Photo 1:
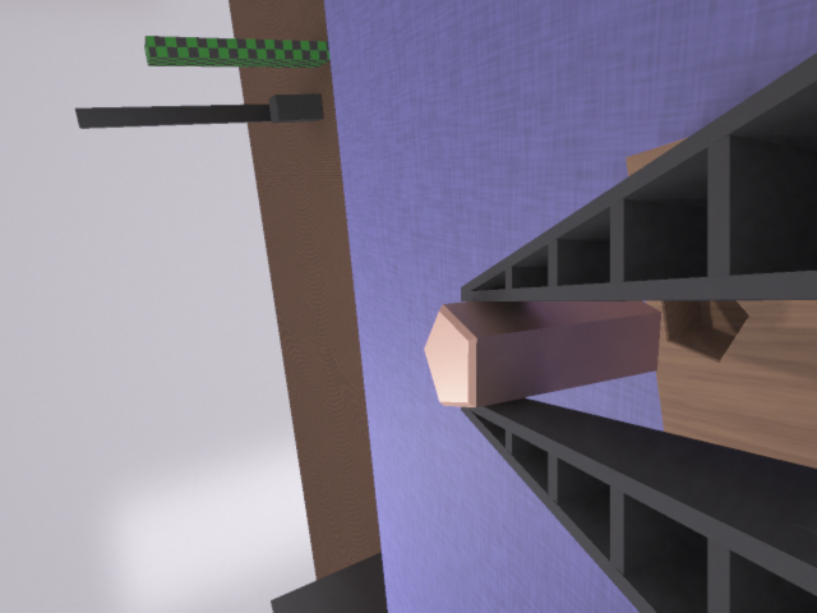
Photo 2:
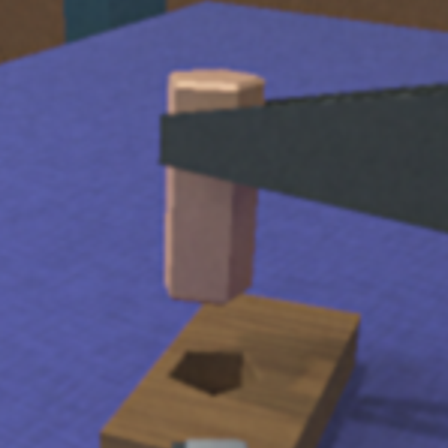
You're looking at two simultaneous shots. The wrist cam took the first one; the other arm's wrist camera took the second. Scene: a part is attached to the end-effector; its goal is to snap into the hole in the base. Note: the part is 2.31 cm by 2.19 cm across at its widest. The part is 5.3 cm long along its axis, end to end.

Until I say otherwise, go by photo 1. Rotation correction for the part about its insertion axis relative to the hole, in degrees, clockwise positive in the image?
+27
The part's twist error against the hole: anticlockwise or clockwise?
The twist error is anticlockwise.
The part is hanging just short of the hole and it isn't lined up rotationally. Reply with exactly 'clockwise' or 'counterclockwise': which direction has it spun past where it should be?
counterclockwise
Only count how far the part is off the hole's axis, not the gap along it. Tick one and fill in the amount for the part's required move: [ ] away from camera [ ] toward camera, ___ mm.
Toward camera, 3.1 mm
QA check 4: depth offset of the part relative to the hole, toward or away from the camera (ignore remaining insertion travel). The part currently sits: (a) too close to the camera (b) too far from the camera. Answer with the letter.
b
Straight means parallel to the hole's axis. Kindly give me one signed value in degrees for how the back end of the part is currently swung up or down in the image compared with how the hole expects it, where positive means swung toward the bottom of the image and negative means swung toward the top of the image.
-6°
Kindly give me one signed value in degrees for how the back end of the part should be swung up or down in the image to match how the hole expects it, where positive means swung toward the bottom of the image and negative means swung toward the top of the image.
+6°
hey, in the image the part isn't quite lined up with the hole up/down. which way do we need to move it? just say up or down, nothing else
down
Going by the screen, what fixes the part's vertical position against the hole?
Bring it lower
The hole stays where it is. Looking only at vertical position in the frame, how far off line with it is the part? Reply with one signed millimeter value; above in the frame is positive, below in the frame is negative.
+0.9 mm
